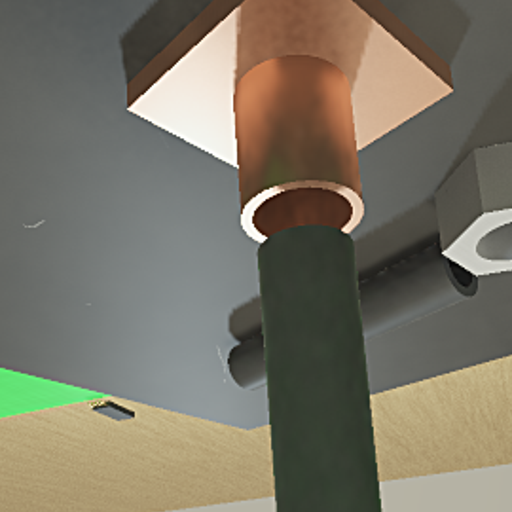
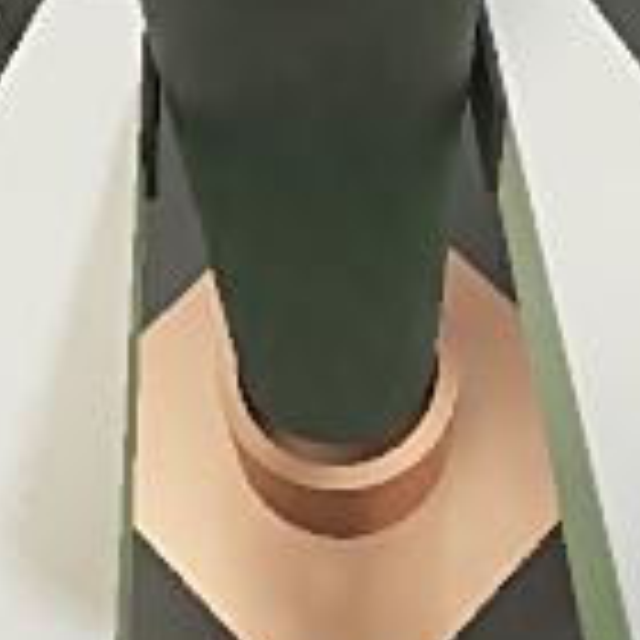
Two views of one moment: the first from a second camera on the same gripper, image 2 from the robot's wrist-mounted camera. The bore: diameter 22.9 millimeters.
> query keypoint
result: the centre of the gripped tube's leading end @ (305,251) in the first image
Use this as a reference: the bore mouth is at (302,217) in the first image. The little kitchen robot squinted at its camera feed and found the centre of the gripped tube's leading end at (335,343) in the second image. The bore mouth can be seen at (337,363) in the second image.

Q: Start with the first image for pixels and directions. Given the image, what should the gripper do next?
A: It's lined up and straight, so guide it straight in.
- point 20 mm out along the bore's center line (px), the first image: (309,298)
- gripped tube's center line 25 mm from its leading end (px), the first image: (314,356)
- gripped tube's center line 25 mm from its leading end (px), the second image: (330,273)
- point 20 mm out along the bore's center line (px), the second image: (333,312)
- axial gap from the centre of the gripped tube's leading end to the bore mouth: 8.5 mm
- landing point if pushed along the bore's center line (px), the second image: (337,363)
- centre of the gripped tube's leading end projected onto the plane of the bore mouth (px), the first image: (302,217)
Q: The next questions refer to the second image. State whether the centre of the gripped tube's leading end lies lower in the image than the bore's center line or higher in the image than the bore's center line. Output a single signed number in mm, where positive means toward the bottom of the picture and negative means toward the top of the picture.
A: 0.0
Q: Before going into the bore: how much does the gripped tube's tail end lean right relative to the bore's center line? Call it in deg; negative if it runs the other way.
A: 0
